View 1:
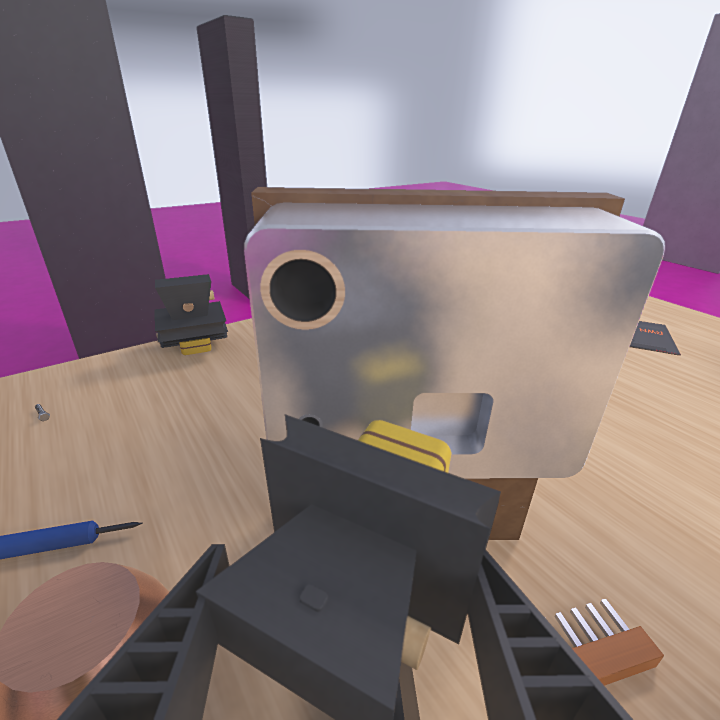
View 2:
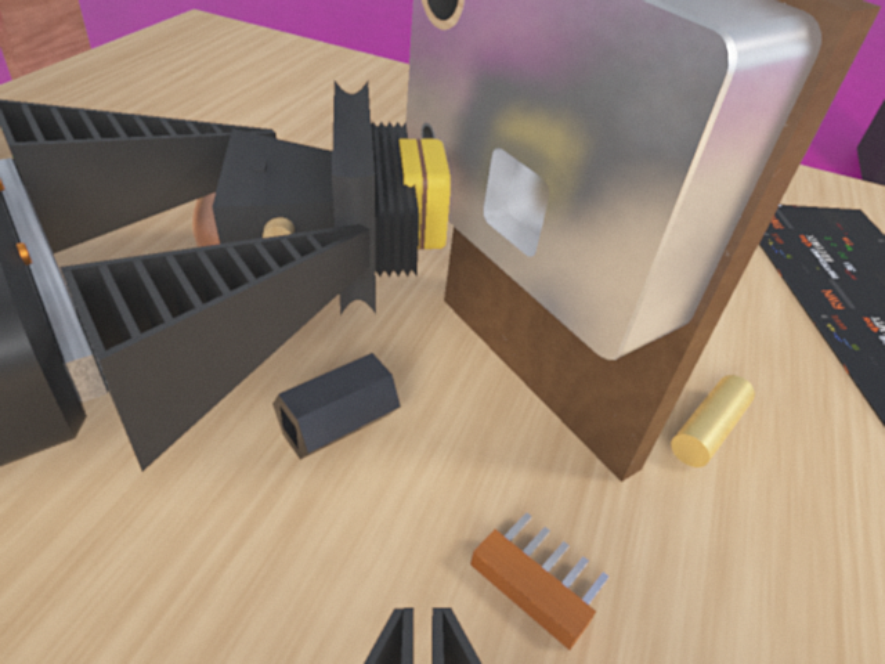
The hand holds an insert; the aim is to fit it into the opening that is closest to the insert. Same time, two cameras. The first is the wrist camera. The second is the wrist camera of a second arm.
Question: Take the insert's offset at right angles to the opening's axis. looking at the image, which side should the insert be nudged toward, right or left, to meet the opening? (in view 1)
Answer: right
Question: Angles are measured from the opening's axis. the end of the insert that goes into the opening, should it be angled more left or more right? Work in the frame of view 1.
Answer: left
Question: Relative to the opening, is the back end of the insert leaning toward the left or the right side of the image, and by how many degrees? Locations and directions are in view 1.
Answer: Toward the left side, 28 degrees
